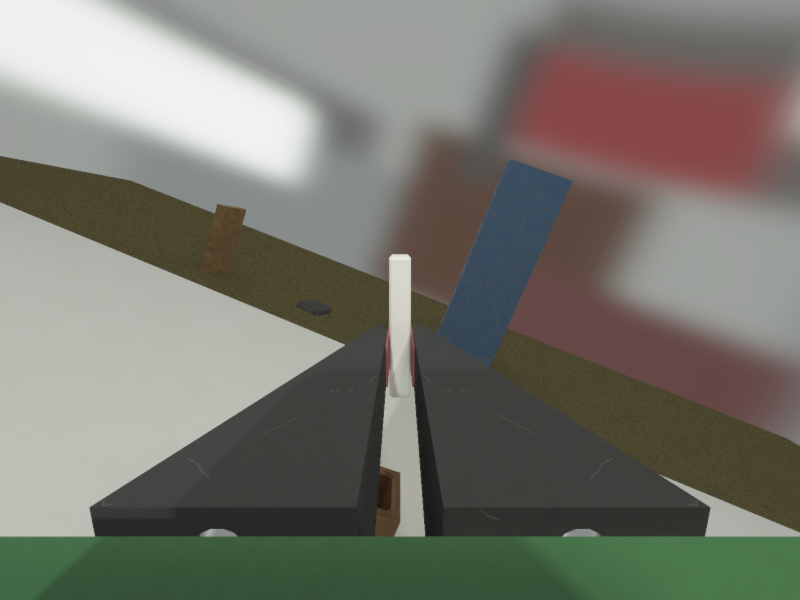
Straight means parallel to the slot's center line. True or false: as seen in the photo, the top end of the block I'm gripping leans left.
True
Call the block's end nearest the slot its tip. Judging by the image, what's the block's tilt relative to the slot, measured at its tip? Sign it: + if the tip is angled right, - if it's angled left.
20°
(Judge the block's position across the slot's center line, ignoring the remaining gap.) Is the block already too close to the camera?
No
